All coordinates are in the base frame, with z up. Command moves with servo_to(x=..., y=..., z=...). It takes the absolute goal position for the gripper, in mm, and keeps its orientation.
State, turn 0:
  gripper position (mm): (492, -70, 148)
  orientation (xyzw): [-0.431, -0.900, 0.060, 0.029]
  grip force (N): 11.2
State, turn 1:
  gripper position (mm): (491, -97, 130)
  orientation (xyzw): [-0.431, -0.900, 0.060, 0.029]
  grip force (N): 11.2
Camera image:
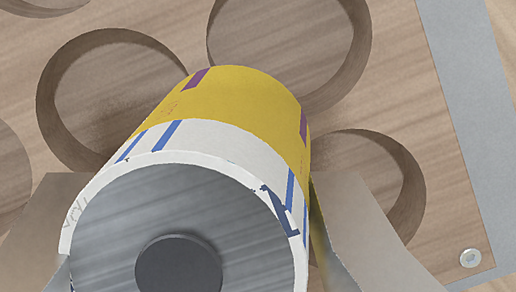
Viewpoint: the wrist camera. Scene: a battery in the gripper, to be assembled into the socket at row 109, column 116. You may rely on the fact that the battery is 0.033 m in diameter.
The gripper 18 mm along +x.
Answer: servo_to(x=509, y=-97, z=130)
